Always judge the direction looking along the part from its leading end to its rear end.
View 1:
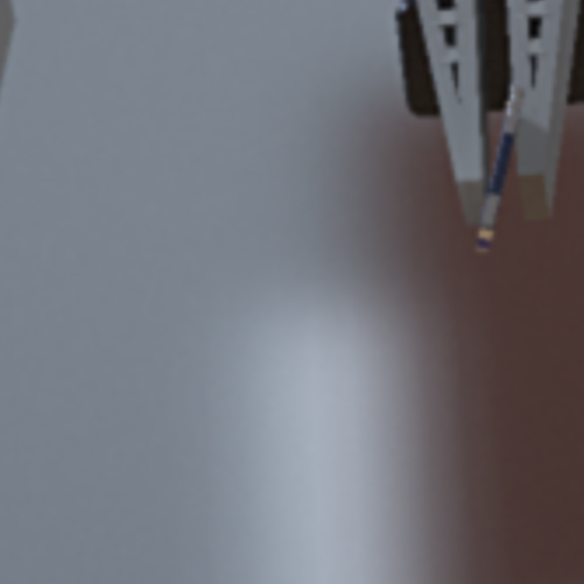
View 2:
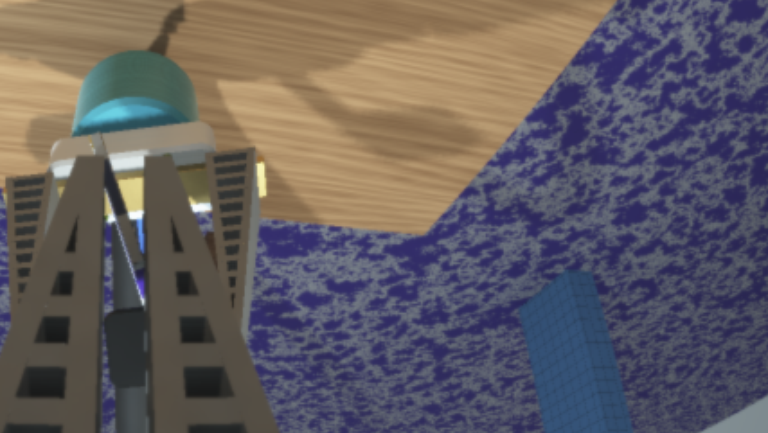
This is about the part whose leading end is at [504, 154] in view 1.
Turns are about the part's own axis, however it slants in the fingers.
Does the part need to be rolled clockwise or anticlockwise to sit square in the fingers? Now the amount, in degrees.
Anticlockwise, 17 deg
